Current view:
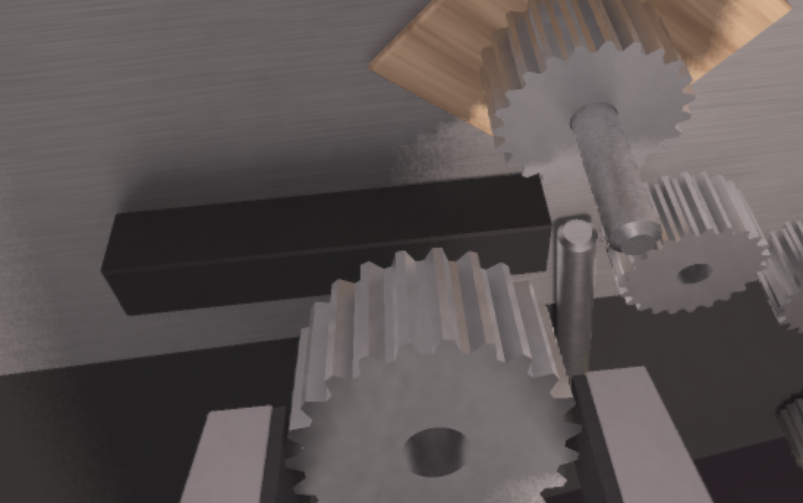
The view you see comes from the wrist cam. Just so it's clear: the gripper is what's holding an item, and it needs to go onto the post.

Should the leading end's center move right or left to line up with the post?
right
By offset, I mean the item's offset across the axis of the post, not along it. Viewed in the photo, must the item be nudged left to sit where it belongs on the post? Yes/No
No
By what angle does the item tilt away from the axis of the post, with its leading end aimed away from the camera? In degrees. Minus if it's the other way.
18
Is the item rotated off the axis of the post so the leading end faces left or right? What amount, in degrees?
left, 3°
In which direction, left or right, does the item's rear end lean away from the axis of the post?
right
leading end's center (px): (427, 351)
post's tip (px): (638, 245)
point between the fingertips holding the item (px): (433, 420)
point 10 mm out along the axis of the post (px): (661, 311)
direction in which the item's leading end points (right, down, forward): [-0.09, -0.41, 0.91]
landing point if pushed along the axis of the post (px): (421, 288)
